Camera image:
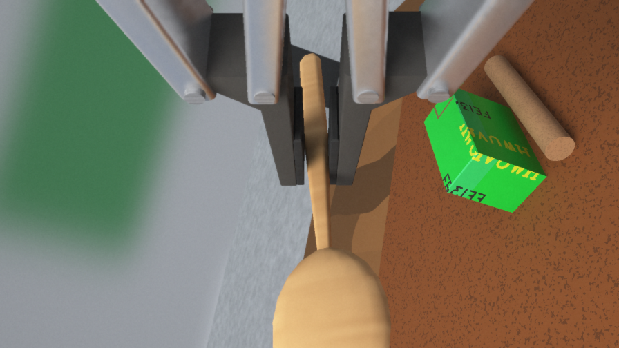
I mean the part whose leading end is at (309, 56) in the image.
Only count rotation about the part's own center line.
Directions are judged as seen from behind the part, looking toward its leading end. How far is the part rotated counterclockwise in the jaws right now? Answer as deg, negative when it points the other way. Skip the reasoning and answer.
+16
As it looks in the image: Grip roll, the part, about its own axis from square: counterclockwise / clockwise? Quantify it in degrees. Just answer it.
counterclockwise, 16°
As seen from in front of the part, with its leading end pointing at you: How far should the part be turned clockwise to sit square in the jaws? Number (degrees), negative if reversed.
-16
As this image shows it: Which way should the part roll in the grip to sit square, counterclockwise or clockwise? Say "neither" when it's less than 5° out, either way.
clockwise
